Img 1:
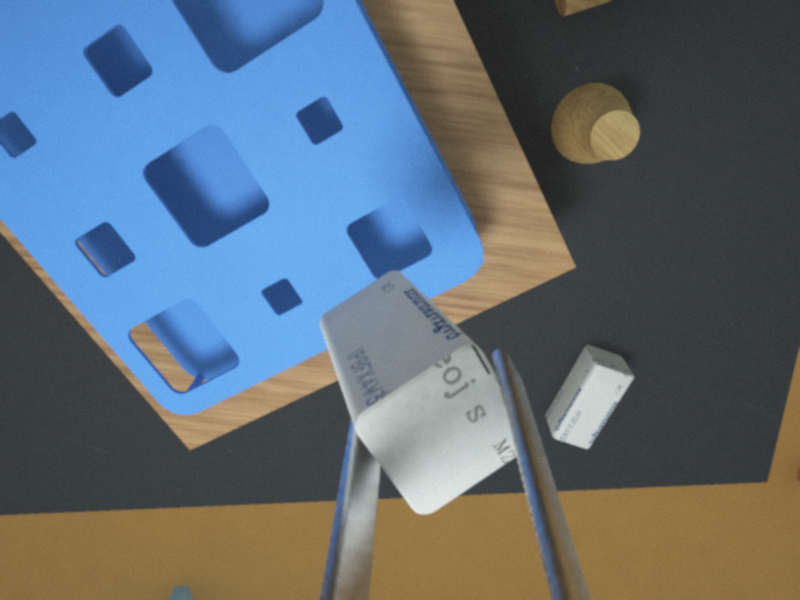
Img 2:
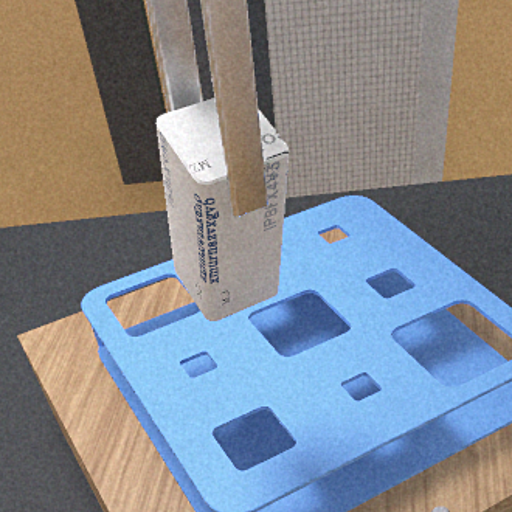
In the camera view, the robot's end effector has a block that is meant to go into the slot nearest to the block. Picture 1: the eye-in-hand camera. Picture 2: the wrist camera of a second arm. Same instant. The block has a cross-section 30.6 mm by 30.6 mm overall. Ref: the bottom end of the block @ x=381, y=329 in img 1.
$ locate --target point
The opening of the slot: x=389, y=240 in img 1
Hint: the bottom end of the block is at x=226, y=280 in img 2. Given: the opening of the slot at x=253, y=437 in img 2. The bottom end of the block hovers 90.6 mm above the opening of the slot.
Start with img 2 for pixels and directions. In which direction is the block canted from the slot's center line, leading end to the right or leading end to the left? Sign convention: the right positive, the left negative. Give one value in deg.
-5

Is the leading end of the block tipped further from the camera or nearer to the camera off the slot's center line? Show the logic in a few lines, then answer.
If it were straight, the block would be seen about 54° from end-on
It's seen about 38° from end-on
Its tail end leans 54 - 38 = 16° nearer to the camera, so its leading end points further from the camera
Answer: further

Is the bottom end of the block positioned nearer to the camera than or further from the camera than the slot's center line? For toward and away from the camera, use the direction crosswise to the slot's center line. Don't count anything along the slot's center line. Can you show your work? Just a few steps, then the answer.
Img 2: leading end at x=226, y=280, slot at x=253, y=437
Img 1: leading end at x=381, y=329, slot at x=389, y=240
Let g be the gap along the axis, d the offset away from img 2's camera, and s the offset to the right in img 2
s ≈ -0.3 mm
In img 2 it looks 60.0 mm out along the axis: 0.67 g + 0.74 d = 60.0
In img 1 it looks 1.2 mm across the axis (right is positive): -0.96 d - 0.27 s = 1.2
Solving: g = 90.8 mm, d = -1.2 mm
Answer: nearer
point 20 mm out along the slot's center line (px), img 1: x=387, y=254
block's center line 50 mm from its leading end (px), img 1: x=424, y=398
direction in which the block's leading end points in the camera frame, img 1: [-0.24, -0.29, 0.93]
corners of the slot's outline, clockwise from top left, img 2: x=208, y=430, x=267, y=403, x=299, y=444, x=239, y=473
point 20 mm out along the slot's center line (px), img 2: x=248, y=407
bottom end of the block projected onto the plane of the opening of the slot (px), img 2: x=253, y=439
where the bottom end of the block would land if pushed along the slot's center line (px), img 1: x=392, y=240
